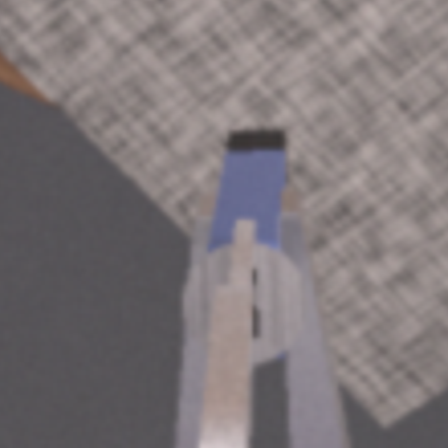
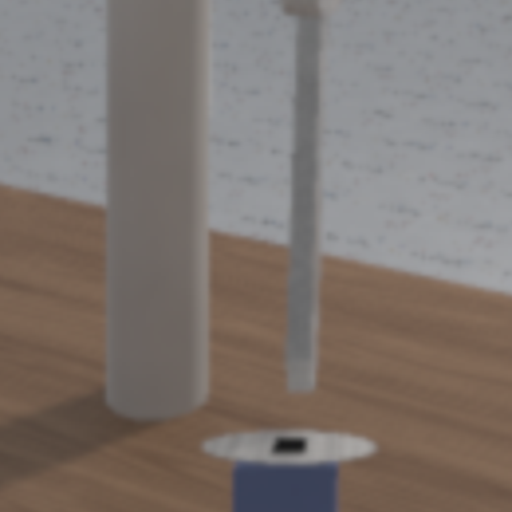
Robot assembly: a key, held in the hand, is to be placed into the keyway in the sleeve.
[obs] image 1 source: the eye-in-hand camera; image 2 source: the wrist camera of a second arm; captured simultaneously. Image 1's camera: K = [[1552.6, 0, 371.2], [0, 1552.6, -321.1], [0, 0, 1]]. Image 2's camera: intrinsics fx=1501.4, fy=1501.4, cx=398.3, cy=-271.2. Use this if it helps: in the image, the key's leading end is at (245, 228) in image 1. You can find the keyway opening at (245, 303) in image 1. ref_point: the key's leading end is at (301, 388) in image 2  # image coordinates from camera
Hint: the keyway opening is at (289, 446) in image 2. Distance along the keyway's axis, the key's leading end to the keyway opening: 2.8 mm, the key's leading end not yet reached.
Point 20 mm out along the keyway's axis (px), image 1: (235, 394)
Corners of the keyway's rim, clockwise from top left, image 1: (231, 268), (256, 267), (258, 338), (234, 339)
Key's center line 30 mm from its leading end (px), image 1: (232, 407)
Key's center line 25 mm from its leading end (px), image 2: (311, 70)
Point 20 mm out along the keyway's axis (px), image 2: (298, 165)
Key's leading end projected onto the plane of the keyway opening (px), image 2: (300, 427)
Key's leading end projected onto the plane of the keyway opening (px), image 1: (246, 218)

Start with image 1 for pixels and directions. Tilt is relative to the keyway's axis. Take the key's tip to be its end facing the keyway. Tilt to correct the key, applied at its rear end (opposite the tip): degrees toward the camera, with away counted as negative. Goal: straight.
8°

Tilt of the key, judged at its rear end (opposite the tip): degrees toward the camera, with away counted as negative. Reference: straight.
-8°

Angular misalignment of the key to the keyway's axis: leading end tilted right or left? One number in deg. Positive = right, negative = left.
-1

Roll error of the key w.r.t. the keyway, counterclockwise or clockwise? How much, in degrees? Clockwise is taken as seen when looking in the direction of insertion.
Clockwise, 4°

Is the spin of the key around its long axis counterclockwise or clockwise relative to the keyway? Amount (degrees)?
Clockwise, 4°

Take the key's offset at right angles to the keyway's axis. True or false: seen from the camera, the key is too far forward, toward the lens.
True
